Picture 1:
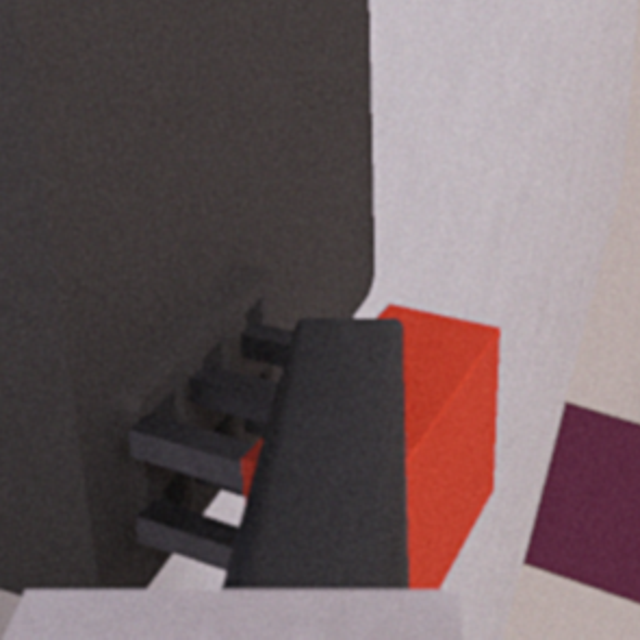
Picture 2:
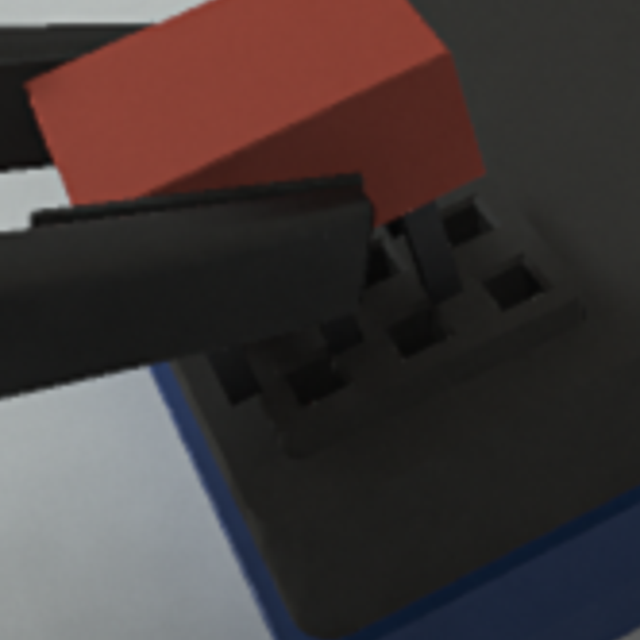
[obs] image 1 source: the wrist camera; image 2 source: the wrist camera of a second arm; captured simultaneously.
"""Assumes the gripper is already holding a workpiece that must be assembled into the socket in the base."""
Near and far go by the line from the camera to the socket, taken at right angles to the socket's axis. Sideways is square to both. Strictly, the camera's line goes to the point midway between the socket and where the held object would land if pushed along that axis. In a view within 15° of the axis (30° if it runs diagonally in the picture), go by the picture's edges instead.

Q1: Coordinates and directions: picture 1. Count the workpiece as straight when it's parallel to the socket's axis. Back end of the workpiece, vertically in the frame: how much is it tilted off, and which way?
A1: 3°, down
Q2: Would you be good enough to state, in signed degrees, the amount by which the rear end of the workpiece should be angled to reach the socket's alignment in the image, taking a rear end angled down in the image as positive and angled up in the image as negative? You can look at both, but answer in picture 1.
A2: -3°
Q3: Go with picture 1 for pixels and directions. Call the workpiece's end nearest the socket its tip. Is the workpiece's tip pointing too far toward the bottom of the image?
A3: No
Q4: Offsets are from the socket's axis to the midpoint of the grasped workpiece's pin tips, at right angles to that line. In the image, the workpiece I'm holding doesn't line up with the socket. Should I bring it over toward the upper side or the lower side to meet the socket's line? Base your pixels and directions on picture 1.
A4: upper
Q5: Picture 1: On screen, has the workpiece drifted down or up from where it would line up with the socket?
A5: Down
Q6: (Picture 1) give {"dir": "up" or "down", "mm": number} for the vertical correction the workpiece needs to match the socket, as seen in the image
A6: {"dir": "up", "mm": 2.9}
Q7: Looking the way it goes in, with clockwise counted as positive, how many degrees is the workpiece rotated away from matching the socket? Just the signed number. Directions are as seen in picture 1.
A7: +2
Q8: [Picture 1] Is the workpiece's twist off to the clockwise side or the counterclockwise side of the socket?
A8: clockwise
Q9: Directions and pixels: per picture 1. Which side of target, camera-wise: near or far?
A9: Near.
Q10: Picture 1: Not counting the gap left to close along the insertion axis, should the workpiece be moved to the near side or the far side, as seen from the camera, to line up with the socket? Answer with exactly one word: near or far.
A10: far
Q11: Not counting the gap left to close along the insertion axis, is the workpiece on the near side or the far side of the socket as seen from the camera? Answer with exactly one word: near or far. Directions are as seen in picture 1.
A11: near
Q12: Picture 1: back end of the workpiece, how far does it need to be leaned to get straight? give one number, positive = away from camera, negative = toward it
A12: +3°
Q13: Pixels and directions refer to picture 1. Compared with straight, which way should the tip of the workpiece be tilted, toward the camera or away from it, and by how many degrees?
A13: Toward the camera, 3°
